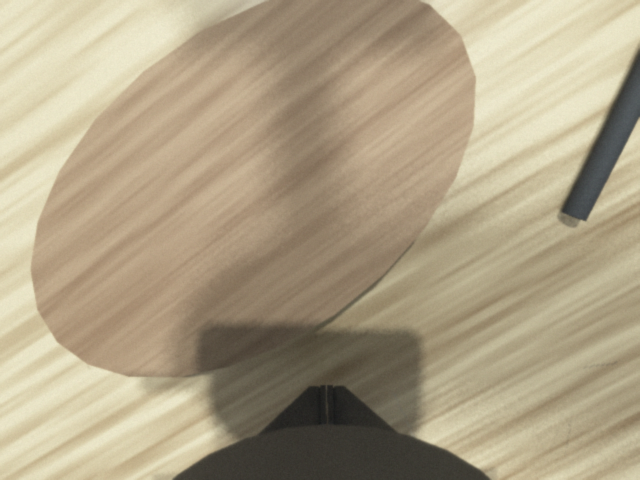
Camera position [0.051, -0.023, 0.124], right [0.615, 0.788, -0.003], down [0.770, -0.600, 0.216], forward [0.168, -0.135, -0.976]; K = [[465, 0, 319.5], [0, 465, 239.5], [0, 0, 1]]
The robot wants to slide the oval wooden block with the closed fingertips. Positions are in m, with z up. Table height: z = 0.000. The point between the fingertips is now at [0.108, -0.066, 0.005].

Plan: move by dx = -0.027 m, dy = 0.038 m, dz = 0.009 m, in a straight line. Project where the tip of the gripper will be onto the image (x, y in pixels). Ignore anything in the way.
[383, 247]

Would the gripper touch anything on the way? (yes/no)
yes
